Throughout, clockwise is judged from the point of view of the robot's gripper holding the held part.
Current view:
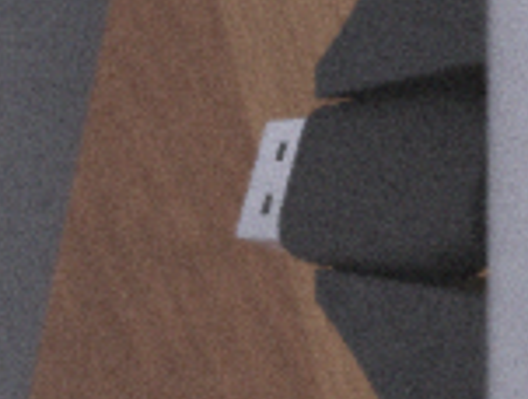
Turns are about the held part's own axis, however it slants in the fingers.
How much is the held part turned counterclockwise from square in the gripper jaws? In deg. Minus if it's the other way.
-17
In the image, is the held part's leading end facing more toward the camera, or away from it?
Away
